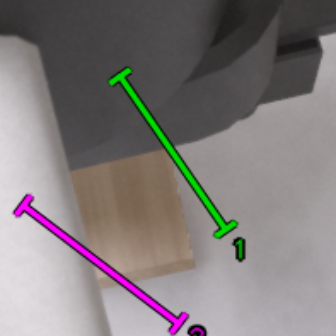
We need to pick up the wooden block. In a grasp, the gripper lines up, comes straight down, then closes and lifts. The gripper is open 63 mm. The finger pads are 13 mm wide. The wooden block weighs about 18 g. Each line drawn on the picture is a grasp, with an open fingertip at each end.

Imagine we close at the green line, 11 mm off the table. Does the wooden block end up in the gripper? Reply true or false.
false
